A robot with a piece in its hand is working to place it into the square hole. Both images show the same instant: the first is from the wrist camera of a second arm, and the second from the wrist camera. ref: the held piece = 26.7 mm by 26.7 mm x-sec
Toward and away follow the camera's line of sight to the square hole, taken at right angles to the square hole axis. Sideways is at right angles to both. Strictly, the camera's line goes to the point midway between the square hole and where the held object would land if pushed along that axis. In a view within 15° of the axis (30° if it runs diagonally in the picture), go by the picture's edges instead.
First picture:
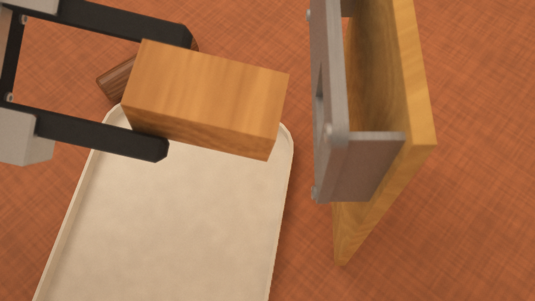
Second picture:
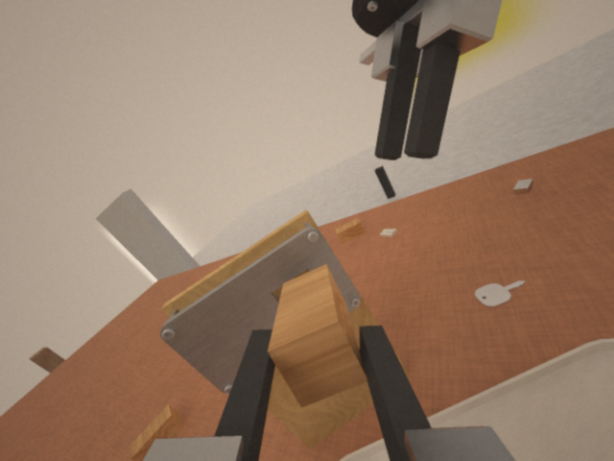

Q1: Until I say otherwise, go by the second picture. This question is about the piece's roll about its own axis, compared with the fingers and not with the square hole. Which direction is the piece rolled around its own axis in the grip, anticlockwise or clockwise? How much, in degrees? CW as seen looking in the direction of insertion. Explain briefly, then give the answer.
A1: Across its tip, its midline runs from (294, 302) to (336, 284)
Square in the fingers, that would run from (291, 294) to (338, 292)
So it's rolled about 24° anticlockwise
Answer: 24 deg anticlockwise

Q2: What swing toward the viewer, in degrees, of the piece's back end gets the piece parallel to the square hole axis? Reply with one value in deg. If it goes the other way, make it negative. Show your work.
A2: Tip at (315, 293)
50 mm back along its center line: (318, 356)
If it were straight, that would be at (348, 359)
The difference has a component of 12.9 px toward the viewer
At about 2.06 px/mm, that's 12.9 / 2.06 = 6.3 mm
Its back end leans asin(6.3 / 50) = 7° that way, so its tip points away from the viewer
Answer: -7

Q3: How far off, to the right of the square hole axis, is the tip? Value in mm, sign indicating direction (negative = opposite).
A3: 8.5

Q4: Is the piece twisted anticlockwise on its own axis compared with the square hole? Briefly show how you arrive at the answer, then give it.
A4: Across its tip, its midline runs from (294, 302) to (336, 284)
Matched to the square hole, that would run from (295, 304) to (335, 282)
So it's rolled about 6° clockwise
Answer: no

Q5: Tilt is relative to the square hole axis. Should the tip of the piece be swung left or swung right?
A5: It should be swung left.

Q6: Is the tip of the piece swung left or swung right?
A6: It's swung right.

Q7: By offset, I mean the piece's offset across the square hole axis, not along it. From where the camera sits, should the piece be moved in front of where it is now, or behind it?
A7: behind
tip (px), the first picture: (277, 120)
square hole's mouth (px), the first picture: (319, 107)
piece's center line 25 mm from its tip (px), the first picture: (214, 105)
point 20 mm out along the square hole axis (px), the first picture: (270, 107)
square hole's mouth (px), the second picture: (300, 296)
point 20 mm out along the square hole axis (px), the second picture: (307, 314)
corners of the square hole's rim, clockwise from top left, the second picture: (270, 293), (307, 268), (328, 298), (294, 322)
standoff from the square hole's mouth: 17.1 mm
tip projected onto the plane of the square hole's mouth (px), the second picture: (308, 280)
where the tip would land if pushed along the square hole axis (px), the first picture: (321, 120)
